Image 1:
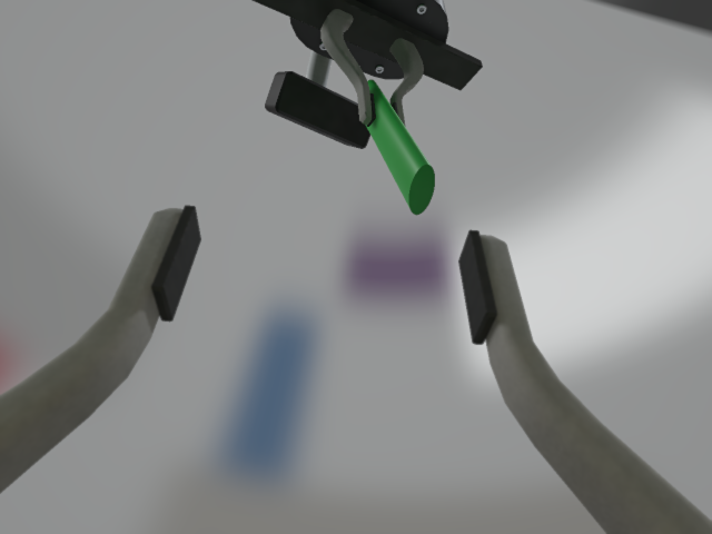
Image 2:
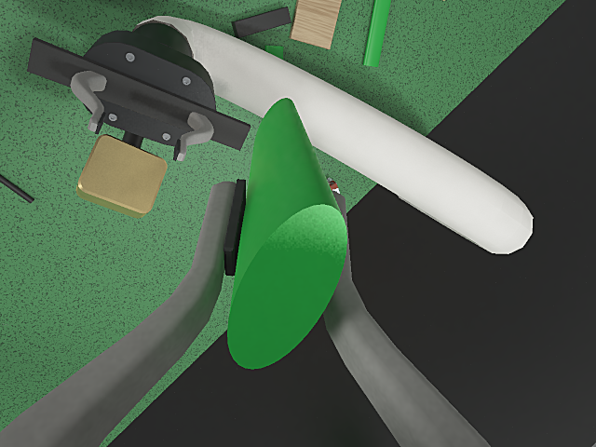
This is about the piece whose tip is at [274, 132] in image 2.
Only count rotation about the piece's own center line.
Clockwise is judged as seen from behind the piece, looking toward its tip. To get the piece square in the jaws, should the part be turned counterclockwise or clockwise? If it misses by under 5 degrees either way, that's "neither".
Counterclockwise

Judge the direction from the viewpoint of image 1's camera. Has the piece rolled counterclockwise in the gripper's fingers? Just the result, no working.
Yes

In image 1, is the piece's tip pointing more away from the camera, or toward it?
Toward

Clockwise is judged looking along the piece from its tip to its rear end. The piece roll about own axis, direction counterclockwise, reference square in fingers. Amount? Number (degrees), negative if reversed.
20

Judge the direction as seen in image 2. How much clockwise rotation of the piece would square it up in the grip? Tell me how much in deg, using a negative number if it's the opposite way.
-20
